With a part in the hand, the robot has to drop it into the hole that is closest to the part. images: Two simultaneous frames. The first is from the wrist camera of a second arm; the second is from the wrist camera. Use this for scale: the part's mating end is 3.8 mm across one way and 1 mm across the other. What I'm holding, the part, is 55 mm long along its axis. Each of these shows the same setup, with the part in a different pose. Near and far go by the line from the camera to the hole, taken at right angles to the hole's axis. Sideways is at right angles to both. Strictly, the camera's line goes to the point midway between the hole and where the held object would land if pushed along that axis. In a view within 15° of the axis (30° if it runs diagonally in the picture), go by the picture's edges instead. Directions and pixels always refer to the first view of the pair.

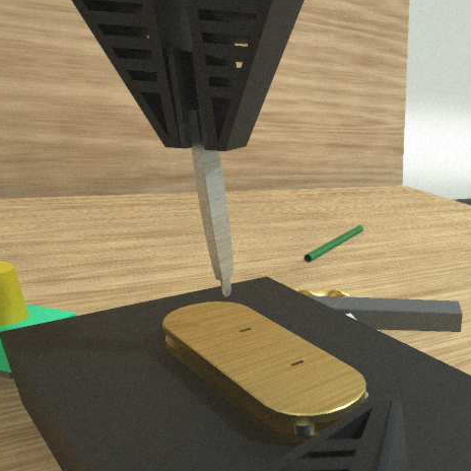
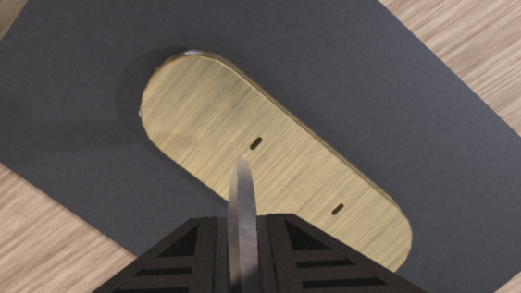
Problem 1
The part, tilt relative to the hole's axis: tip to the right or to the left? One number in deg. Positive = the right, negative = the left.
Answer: 2
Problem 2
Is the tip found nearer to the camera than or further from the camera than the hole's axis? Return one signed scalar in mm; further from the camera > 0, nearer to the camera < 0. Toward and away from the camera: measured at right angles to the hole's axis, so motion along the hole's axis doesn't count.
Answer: 2.6

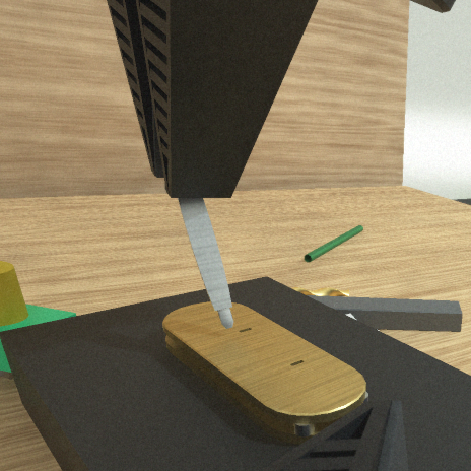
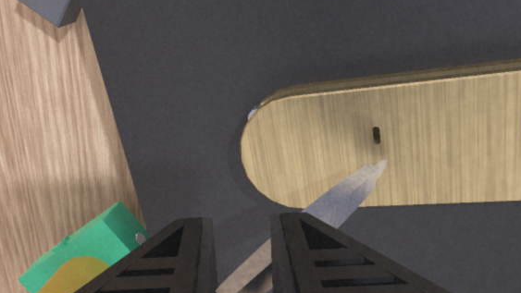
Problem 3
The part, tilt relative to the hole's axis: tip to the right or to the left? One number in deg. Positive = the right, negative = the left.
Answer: 10
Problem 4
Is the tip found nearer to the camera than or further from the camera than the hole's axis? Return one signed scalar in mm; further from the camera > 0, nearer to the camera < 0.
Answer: -3.6

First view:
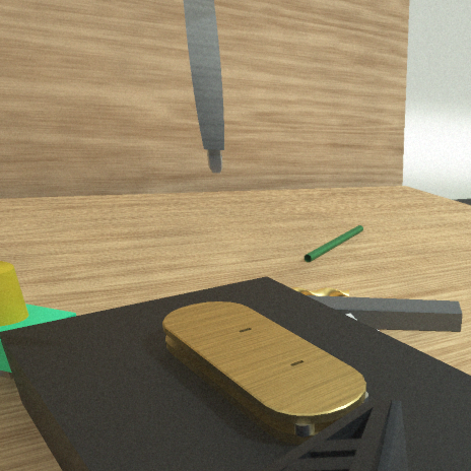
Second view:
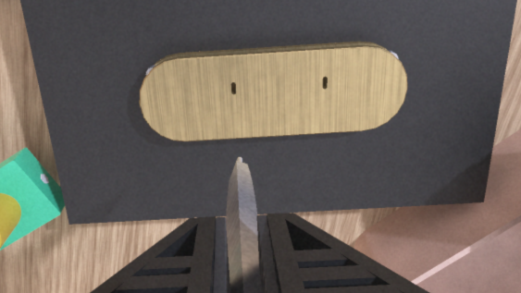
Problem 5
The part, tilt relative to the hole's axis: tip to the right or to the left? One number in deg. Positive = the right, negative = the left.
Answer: -1
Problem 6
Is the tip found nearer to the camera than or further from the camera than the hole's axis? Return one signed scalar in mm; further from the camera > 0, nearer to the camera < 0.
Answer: -1.5

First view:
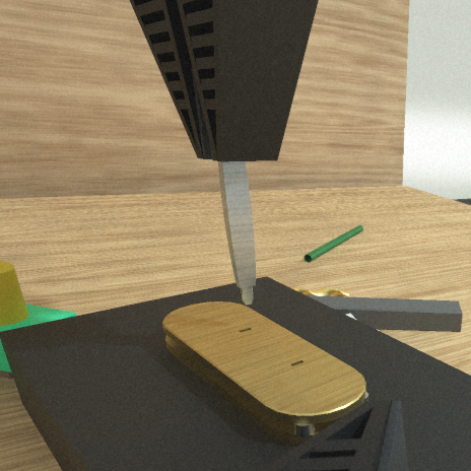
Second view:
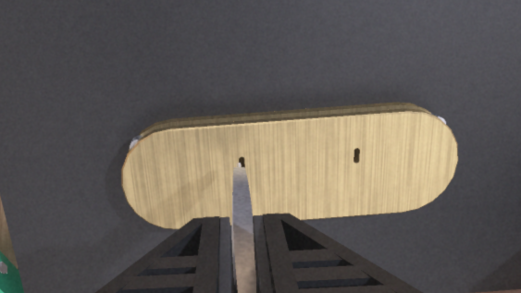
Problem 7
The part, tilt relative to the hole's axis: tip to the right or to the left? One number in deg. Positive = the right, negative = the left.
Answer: 1
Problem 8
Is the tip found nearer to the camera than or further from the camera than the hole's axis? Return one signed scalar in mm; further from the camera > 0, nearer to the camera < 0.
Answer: 2.5
